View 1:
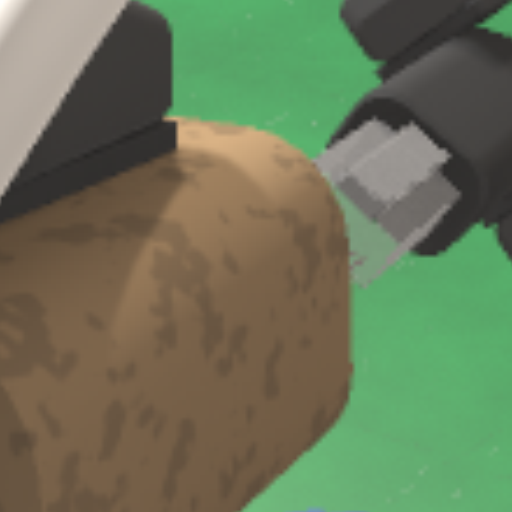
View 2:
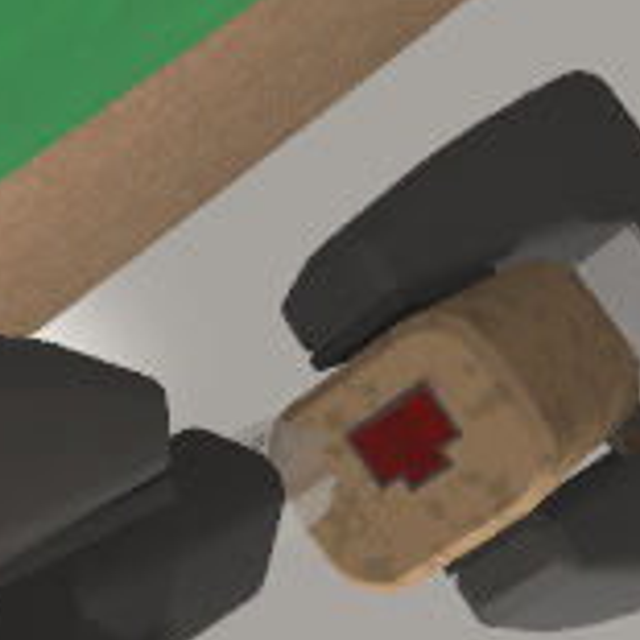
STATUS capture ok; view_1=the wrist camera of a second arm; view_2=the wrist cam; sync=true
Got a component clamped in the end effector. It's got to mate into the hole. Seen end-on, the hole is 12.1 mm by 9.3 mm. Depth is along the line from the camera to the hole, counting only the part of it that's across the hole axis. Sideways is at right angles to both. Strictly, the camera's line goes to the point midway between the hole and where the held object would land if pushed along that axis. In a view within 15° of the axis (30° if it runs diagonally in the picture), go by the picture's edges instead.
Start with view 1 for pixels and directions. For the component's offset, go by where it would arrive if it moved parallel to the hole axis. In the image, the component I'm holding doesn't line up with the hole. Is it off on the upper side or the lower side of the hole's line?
lower
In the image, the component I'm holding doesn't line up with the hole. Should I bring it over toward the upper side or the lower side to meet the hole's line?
upper
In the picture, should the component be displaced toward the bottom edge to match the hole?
No
